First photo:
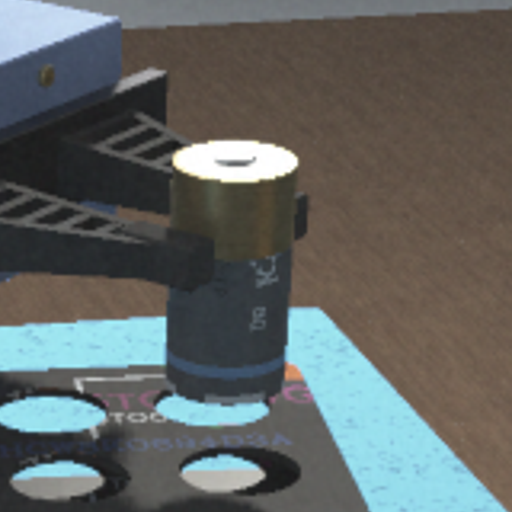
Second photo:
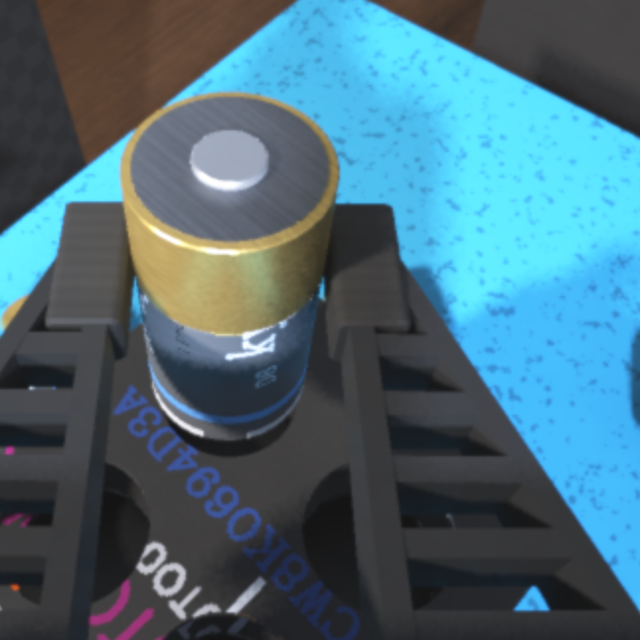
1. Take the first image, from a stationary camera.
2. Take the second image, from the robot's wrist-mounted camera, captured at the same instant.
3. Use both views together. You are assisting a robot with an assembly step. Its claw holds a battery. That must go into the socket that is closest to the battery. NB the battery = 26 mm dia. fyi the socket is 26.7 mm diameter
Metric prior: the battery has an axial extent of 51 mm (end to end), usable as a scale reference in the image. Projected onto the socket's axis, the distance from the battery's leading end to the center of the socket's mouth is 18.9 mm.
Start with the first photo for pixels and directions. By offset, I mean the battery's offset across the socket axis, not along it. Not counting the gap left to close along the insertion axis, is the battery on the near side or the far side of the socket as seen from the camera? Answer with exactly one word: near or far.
far

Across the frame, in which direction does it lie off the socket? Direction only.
left
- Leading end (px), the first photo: (224, 383)
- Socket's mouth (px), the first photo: (240, 470)
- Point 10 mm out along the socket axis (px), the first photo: (242, 428)
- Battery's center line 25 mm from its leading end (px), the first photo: (229, 273)
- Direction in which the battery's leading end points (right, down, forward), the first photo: [0.02, 0.86, 0.51]
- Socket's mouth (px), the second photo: (229, 391)
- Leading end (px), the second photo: (228, 369)
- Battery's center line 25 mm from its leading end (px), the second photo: (228, 285)
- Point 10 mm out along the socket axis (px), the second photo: (229, 366)
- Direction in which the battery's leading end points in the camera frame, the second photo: [-0.01, 0.59, 0.81]
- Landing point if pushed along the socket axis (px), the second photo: (227, 417)
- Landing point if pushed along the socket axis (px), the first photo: (220, 463)

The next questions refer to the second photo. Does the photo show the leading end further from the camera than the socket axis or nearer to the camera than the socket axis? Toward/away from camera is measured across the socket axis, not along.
Nearer

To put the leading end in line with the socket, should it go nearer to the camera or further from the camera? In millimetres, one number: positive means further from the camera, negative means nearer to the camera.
5
